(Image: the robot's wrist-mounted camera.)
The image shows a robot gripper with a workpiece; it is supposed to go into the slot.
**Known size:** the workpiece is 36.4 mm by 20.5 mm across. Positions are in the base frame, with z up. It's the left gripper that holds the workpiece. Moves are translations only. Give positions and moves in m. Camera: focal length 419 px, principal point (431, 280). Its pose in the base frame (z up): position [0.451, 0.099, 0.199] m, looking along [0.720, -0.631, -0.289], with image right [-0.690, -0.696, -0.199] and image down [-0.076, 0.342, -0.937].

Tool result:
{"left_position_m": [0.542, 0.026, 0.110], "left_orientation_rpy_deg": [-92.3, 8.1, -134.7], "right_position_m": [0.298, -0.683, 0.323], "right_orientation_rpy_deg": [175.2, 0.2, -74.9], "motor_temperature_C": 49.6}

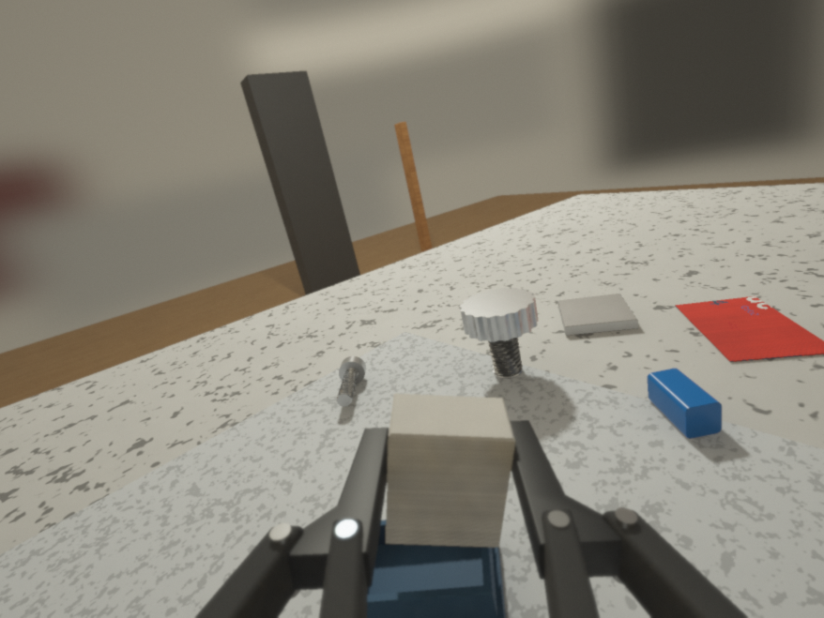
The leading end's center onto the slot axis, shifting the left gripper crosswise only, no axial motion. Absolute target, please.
[0.547, 0.034, 0.110]
